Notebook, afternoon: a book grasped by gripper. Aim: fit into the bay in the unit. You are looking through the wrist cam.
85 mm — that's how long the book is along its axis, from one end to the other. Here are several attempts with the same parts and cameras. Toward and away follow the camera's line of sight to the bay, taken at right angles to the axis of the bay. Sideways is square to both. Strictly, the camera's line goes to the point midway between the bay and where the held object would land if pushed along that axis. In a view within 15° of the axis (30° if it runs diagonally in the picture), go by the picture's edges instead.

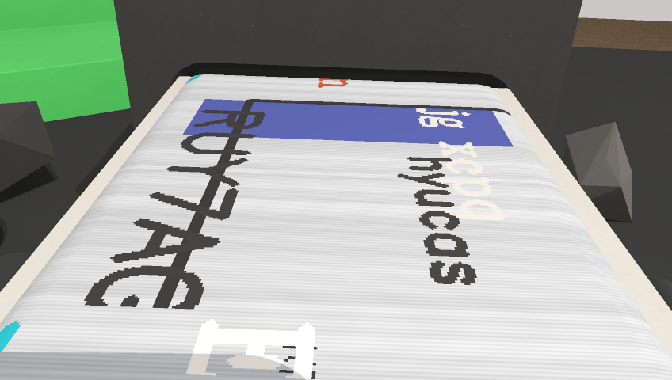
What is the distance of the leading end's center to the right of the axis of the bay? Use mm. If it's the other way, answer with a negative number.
0.0
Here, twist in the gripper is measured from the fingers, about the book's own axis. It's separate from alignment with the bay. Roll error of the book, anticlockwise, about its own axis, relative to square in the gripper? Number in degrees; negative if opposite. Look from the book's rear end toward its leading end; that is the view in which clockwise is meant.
0
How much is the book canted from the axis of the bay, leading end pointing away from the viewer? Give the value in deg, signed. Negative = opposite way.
0
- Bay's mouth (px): (340, 114)
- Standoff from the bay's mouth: 0.2 mm

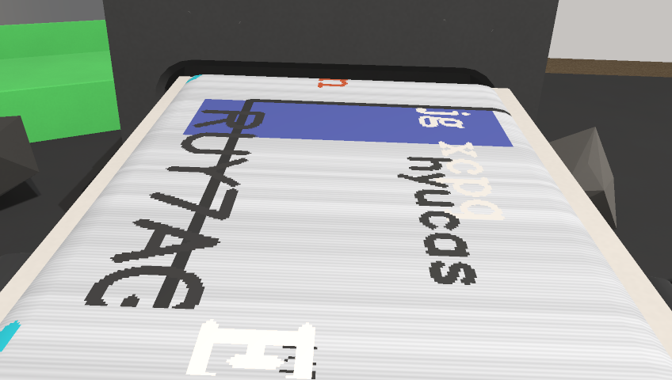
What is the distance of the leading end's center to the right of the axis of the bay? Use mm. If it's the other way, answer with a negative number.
+2.9
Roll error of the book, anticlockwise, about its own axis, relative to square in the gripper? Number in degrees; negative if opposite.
0
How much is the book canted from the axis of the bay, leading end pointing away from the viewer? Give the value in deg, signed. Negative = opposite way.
-4
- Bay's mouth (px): (327, 111)
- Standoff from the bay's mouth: 1.8 mm

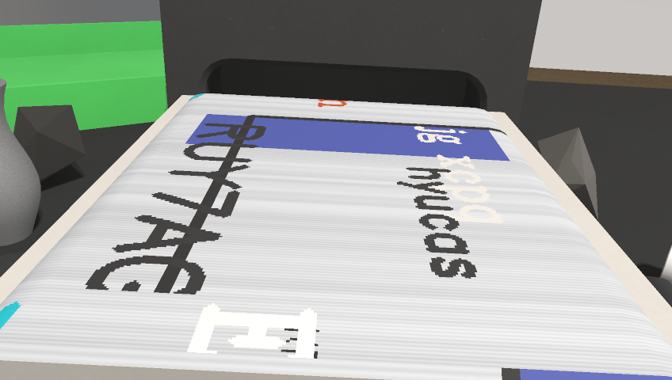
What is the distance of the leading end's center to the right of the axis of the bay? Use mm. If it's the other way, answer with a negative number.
-0.6
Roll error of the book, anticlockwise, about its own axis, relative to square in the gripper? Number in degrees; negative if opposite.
-1
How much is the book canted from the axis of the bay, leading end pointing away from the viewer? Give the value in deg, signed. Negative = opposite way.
0
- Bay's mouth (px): (342, 104)
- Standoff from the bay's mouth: 25.5 mm

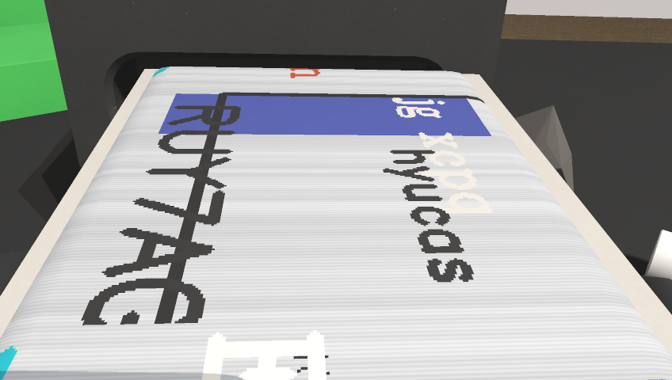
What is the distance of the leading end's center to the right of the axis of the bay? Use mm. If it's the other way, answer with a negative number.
+7.2
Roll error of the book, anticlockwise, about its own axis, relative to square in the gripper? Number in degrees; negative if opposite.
-1
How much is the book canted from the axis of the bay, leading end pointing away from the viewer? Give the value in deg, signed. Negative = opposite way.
-2
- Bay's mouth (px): (280, 101)
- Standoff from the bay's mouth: 2.6 mm

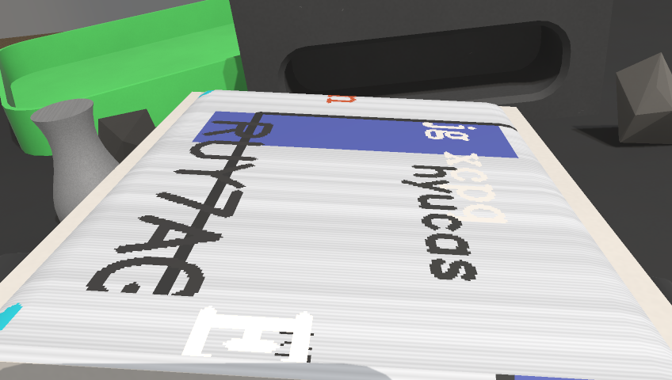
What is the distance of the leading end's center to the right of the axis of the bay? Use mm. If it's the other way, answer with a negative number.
-19.7
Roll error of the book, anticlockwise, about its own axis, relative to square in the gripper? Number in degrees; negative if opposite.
0
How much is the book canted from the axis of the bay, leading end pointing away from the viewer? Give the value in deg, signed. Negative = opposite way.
+5
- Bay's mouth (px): (421, 74)
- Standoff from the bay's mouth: 28.8 mm

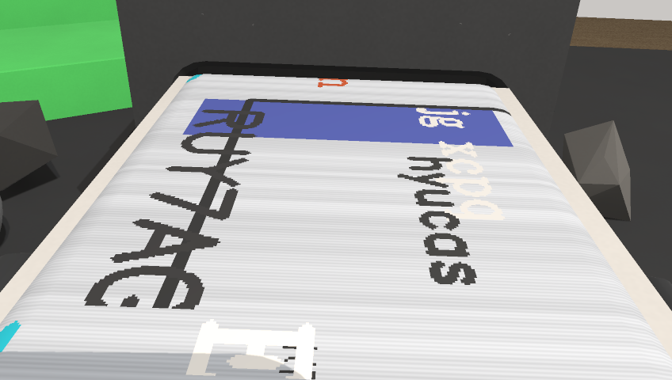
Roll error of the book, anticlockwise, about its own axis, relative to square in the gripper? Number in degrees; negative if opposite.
0
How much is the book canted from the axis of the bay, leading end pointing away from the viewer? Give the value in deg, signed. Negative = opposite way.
0
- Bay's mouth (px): (340, 113)
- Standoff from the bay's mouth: 1.4 mm

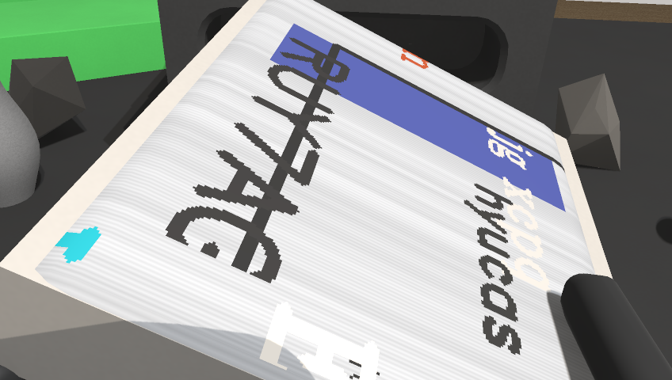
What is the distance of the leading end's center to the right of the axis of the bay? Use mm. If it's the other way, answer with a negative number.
+11.1
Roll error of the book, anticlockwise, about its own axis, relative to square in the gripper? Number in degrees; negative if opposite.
-24
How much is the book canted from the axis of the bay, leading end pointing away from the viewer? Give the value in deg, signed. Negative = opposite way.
-3
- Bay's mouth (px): (351, 56)
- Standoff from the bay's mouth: 21.9 mm

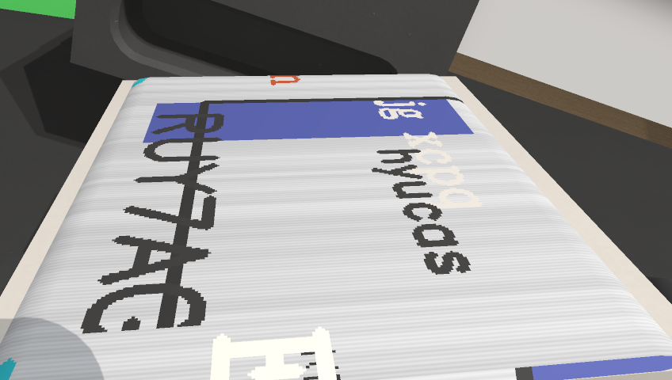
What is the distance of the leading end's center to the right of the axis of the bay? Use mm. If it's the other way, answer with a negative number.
+11.7
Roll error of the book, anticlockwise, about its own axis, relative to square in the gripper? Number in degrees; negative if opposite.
0
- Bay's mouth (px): (259, 60)
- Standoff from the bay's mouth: 27.4 mm
